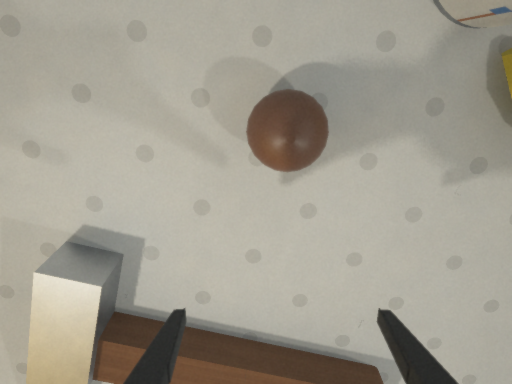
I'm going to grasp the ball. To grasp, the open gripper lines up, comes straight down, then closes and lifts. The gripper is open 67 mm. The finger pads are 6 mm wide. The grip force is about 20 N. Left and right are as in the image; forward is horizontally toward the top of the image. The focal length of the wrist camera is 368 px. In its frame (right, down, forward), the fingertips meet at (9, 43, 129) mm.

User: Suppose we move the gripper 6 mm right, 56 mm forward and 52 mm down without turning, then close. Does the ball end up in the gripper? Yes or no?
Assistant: Yes

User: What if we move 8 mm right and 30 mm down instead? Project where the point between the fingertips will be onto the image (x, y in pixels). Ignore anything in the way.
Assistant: (296, 269)

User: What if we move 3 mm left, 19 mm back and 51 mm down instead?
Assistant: (267, 280)

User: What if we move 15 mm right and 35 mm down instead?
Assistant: (309, 263)

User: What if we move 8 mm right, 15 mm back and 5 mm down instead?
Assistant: (302, 340)

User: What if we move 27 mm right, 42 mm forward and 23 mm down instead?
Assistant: (353, 179)

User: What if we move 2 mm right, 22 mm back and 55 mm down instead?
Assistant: (277, 279)

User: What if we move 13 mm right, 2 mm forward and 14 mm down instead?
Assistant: (312, 286)
